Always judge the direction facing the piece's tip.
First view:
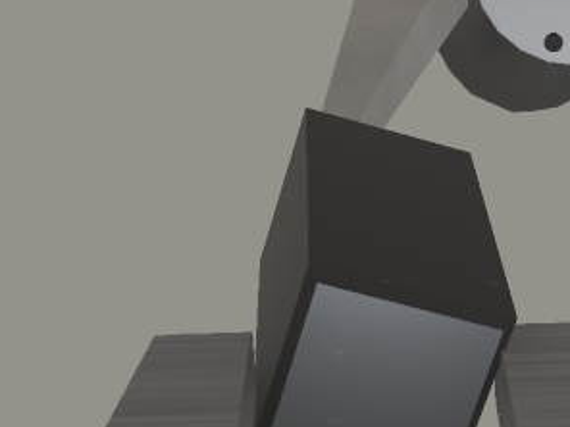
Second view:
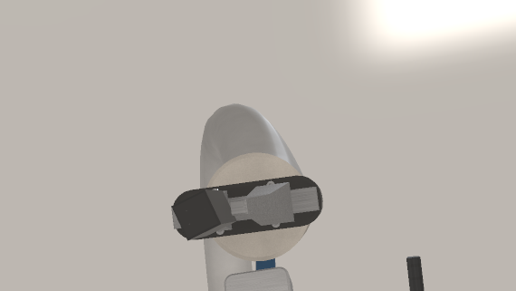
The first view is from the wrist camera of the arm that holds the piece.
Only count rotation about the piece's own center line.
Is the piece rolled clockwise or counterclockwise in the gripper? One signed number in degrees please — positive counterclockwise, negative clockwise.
+18
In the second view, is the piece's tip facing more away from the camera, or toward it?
Toward
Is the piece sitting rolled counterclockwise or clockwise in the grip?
Counterclockwise
